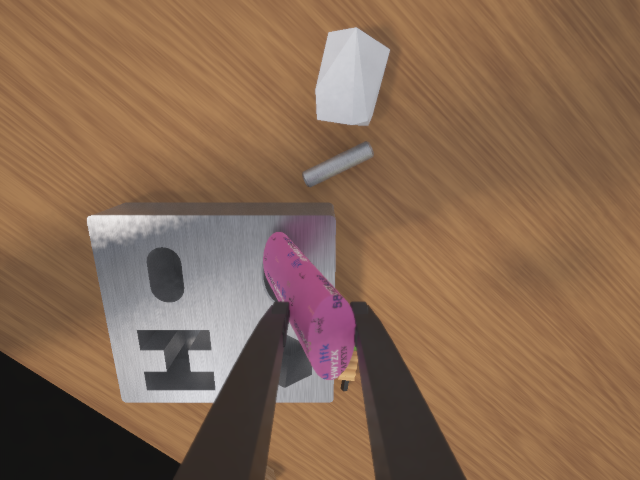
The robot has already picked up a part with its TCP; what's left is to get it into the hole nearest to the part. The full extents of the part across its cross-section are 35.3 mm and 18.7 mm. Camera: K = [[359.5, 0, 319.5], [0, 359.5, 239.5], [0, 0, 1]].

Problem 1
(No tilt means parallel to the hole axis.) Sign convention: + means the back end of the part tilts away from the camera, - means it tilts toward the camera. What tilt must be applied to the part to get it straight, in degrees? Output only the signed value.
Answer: +6
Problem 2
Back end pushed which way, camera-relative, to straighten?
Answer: Away from the camera.
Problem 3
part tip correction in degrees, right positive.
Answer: 18
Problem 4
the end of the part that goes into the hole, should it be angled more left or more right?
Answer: right
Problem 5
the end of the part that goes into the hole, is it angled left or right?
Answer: left
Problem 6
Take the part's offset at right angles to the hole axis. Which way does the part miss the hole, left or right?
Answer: left
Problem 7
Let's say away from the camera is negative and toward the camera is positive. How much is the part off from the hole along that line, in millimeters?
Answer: +11.1 mm
